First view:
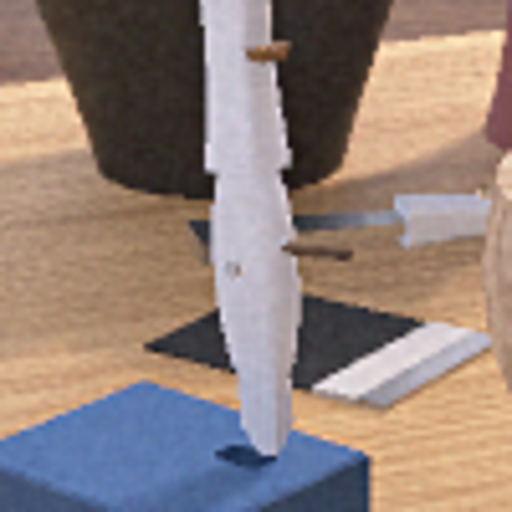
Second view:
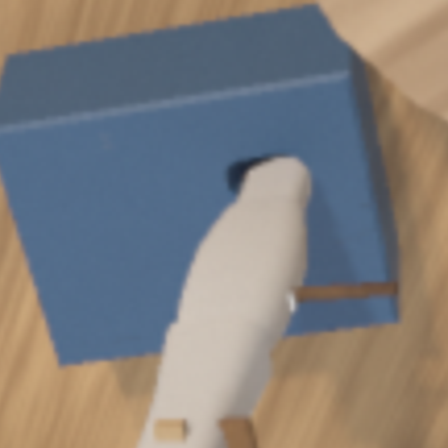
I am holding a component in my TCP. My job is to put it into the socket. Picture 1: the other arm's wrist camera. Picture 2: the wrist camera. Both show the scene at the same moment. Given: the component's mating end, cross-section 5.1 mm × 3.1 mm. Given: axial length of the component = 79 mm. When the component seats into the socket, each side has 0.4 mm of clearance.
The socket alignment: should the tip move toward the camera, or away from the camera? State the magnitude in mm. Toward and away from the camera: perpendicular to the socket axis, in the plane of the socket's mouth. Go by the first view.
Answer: away, 0.6 mm
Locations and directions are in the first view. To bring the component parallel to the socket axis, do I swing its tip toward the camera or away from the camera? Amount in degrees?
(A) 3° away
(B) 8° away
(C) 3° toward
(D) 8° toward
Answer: B
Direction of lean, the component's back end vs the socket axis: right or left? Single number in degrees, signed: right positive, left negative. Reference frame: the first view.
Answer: -3
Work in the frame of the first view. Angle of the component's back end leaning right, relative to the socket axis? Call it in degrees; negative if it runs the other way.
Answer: -3
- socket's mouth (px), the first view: (244, 456)
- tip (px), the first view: (269, 453)
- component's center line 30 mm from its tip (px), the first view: (245, 140)
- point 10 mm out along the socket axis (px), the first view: (242, 358)
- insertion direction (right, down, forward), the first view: [0.02, 0.91, 0.42]
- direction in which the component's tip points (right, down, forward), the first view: [0.07, 0.95, 0.30]
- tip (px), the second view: (285, 164)
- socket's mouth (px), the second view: (263, 177)
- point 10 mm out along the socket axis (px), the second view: (257, 245)
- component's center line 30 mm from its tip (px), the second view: (212, 373)
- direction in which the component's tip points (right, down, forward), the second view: [0.25, -0.53, 0.81]
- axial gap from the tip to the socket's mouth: 0.5 mm
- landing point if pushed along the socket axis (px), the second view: (286, 161)
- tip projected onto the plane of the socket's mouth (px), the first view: (269, 457)
